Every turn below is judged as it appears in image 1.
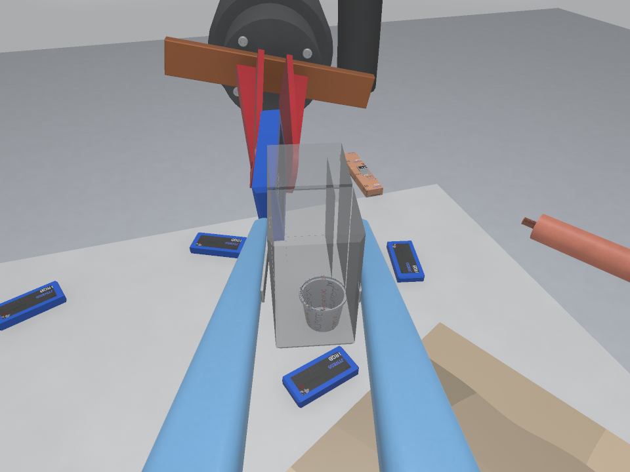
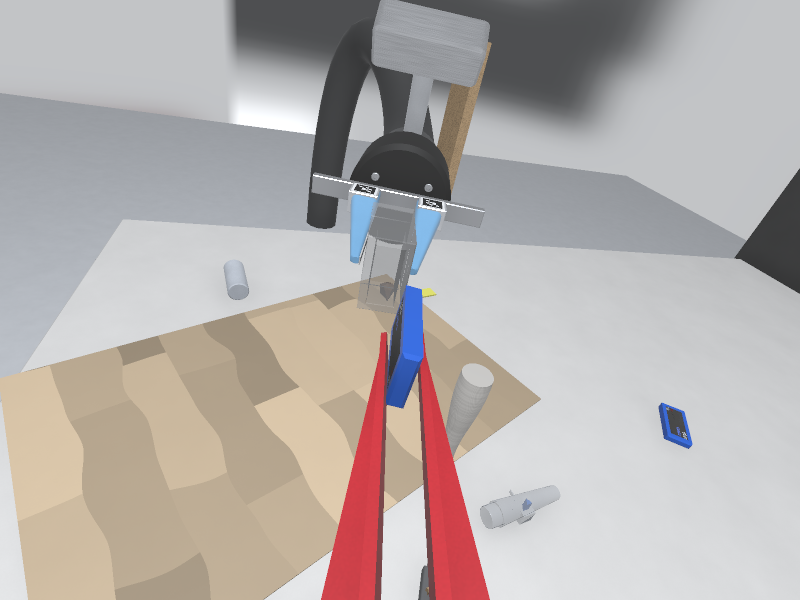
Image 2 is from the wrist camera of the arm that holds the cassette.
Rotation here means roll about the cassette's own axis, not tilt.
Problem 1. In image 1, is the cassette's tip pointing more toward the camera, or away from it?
toward
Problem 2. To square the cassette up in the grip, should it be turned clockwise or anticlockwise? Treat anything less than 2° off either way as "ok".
clockwise
